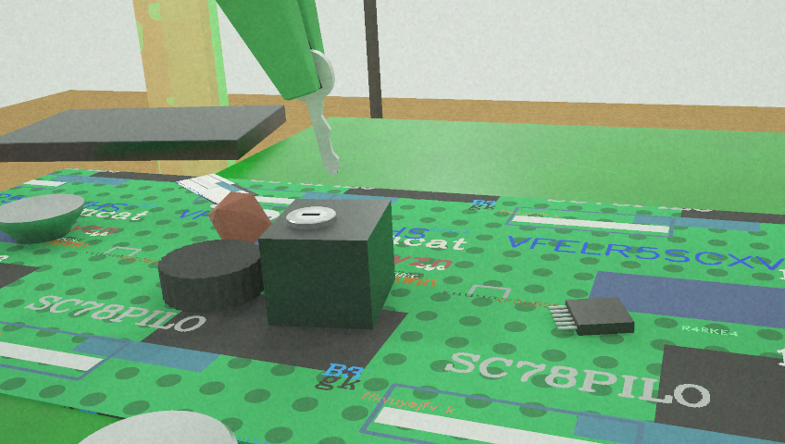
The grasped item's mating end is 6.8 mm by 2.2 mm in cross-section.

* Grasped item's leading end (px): [334, 173]
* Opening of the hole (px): [311, 214]
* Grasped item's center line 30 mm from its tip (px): [316, 103]
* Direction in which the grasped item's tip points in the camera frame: [0.22, 0.90, 0.38]
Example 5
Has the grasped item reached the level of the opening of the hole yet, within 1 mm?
No
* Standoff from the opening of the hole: 14.0 mm
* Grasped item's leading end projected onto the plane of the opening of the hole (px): [337, 206]
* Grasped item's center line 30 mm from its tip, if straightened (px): [328, 100]
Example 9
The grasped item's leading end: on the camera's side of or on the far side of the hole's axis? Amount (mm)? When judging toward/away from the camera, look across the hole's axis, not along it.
Far side, 7.7 mm
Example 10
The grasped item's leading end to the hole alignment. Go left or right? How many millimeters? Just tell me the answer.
Left, 10.9 mm
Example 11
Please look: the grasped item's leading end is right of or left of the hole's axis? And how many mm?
Right, 10.9 mm
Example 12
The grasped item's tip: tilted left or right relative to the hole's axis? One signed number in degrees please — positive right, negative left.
10
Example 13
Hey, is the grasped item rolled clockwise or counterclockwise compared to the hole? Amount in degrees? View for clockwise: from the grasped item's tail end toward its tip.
Unclear from this view: somewhere between 13° clockwise and 16° counterclockwise. I'd look again from closer, or from another side.
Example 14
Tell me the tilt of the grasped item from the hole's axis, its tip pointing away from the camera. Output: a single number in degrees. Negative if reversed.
2
